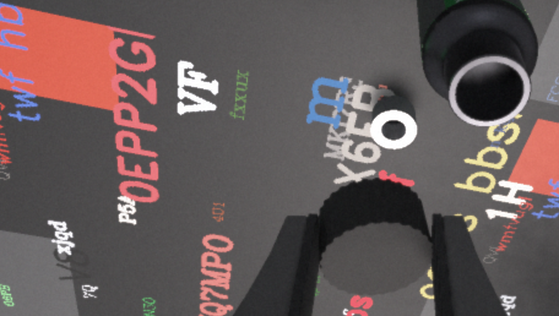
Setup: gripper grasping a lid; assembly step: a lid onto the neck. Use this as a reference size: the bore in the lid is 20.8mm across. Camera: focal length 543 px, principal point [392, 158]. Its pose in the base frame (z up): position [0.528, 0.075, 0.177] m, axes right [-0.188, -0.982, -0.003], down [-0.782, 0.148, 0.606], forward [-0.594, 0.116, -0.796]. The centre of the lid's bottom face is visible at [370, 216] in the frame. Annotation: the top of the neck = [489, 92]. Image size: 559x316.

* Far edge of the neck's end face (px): [489, 127]
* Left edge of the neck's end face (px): [447, 96]
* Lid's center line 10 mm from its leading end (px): [375, 249]
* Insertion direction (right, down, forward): [0.00, -0.61, 0.80]
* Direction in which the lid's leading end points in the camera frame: [-0.14, -0.65, 0.75]
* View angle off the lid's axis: 47 deg
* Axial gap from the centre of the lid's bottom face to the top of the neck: 13.2 mm
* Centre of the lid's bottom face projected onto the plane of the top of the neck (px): [372, 181]
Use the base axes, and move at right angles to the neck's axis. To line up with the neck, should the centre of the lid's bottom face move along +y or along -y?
-y
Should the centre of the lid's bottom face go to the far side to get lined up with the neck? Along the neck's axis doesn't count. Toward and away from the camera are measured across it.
No
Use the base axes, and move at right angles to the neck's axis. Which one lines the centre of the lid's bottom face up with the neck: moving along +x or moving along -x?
+x
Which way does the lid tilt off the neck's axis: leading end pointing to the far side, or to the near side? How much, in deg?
Near side, 5 deg
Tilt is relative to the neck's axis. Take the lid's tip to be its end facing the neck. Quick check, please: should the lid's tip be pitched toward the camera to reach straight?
No
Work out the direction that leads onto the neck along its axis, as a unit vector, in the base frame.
[0.00, 0.00, -1.00]
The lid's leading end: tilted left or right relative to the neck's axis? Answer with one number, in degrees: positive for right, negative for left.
-8
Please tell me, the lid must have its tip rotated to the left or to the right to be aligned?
To the right.
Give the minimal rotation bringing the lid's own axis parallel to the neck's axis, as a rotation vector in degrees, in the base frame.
[-7, 5, 0]
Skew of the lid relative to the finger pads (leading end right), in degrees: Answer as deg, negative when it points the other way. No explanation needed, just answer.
-8
